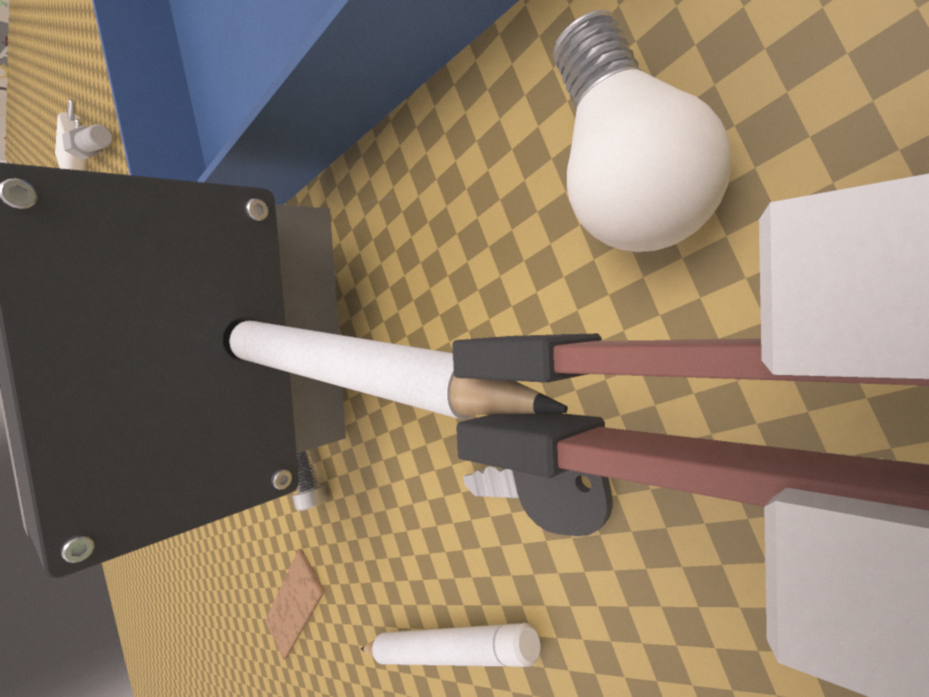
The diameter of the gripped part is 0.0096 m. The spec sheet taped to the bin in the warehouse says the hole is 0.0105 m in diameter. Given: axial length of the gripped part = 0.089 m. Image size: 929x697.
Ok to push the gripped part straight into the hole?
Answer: Yes. It's lined up and straight, so slide it straight in.
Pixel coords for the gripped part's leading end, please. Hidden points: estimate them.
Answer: (248, 340)
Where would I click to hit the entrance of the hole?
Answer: (245, 339)
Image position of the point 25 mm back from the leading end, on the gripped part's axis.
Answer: (302, 352)
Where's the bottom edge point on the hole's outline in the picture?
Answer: (241, 360)
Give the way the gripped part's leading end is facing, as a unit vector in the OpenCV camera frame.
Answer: [-0.75, -0.12, 0.66]
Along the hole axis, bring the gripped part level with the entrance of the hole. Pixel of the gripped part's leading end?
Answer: (244, 339)
